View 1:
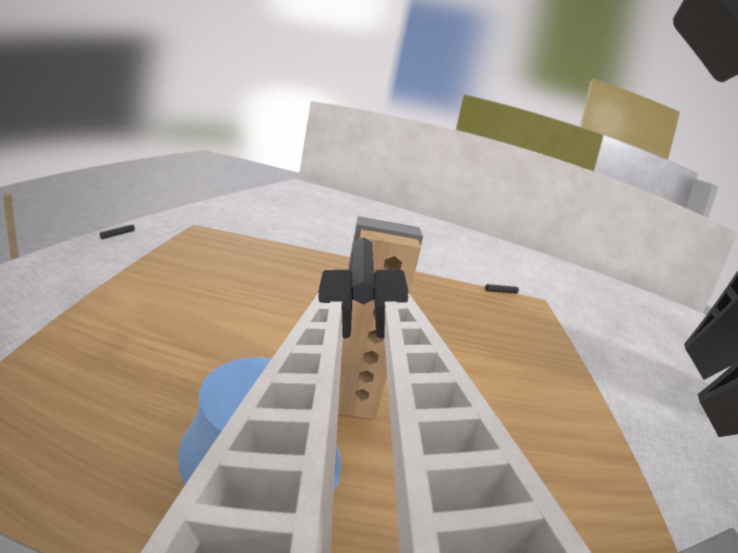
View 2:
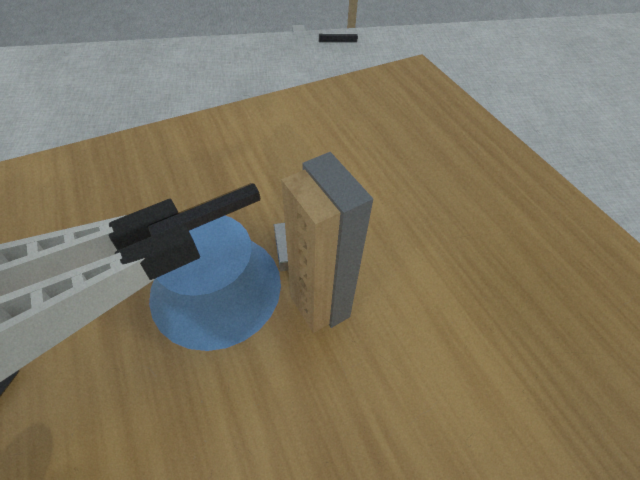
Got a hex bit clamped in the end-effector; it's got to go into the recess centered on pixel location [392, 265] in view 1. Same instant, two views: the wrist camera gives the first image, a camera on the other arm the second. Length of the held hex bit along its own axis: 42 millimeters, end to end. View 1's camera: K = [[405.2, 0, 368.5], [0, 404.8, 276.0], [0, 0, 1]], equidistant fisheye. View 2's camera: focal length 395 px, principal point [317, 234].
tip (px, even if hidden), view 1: [363, 246]
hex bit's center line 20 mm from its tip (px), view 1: [363, 266]
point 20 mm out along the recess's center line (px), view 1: [396, 285]
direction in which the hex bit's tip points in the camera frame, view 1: [-0.01, -0.42, 0.91]
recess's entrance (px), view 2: [301, 222]
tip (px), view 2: [256, 191]
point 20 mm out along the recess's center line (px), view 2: [256, 243]
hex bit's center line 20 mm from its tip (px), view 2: [208, 211]
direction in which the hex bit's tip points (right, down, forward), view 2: [0.85, -0.41, 0.32]
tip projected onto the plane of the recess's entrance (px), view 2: [282, 180]
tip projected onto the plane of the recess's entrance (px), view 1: [363, 237]
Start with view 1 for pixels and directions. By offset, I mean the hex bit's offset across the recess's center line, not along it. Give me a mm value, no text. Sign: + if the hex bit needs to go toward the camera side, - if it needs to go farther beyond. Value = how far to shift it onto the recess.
-14.4
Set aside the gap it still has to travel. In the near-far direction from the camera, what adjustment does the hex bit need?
Move it farther from the camera.
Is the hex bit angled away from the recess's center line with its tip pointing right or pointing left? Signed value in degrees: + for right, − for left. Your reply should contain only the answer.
0.0
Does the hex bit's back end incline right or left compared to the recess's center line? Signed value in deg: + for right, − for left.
0.0
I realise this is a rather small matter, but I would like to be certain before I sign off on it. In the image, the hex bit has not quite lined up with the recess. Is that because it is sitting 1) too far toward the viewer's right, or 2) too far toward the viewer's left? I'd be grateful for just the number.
2
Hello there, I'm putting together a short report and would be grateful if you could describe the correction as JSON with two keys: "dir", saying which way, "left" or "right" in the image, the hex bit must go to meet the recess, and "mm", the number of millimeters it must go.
{"dir": "right", "mm": 11.4}
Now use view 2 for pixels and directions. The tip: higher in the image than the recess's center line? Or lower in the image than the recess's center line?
higher
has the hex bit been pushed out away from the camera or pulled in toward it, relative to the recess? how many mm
pushed out away from the camera, 0.9 mm
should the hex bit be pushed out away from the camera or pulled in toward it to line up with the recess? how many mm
pulled in toward the camera, 0.9 mm
